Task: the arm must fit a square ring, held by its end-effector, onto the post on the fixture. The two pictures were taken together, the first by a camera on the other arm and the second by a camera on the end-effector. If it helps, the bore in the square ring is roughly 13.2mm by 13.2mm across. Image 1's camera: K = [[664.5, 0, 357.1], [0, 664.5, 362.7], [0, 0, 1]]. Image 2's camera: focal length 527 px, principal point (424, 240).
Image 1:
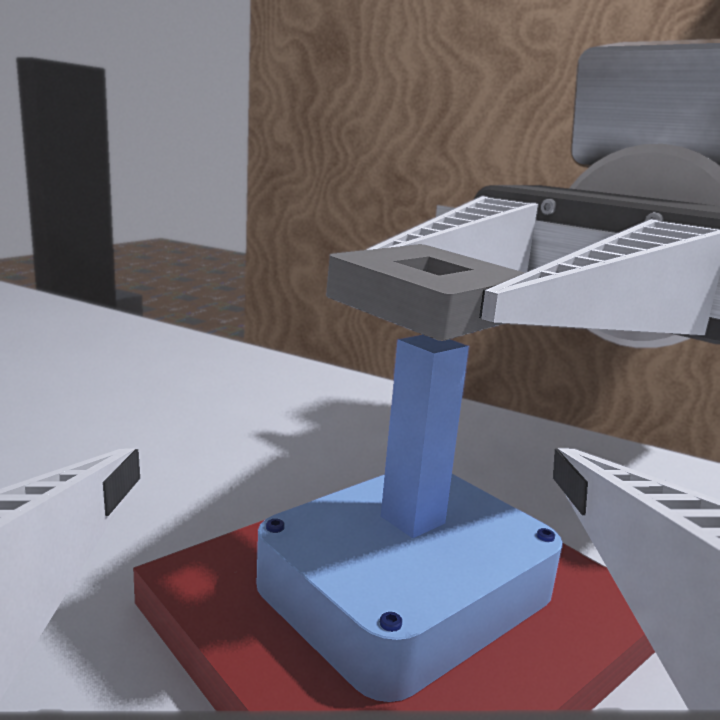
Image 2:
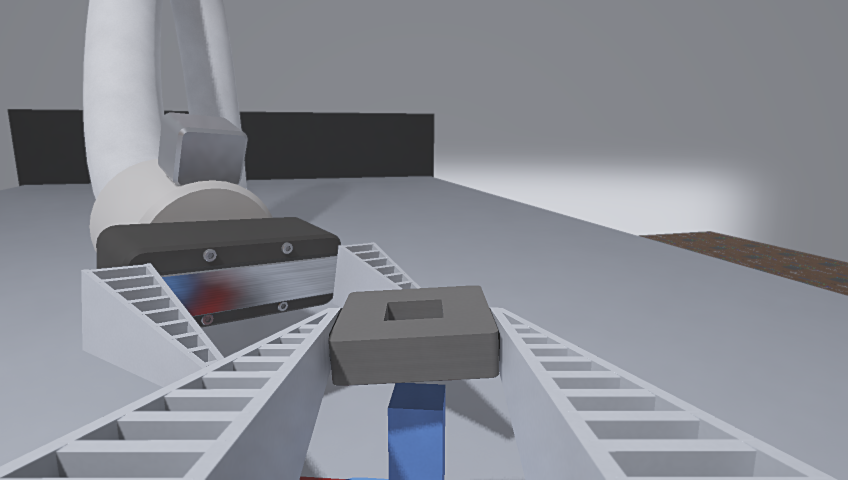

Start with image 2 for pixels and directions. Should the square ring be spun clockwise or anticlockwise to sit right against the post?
clockwise
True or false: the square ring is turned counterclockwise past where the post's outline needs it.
True
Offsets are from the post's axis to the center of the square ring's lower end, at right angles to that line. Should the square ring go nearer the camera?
Yes
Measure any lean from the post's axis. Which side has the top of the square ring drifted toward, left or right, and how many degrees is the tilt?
Left, 3°
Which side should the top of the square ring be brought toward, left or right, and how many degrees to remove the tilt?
Right, 3°
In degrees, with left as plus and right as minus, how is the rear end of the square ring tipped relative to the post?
+3°
